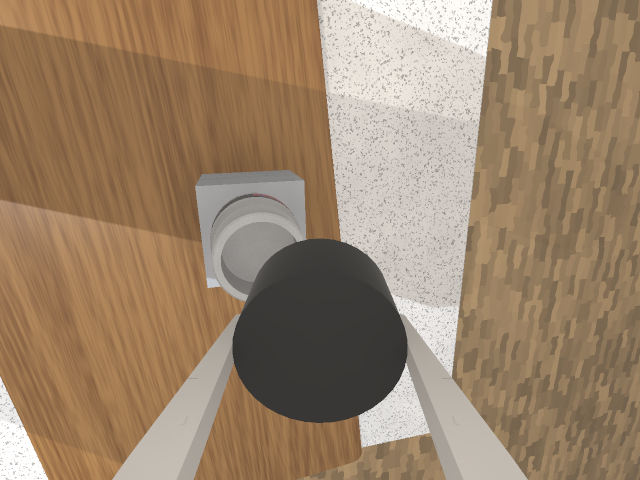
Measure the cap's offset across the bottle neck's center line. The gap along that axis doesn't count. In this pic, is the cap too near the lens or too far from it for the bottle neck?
Too far
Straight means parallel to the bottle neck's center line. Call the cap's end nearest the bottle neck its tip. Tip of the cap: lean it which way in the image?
Left
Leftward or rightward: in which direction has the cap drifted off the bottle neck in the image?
Rightward
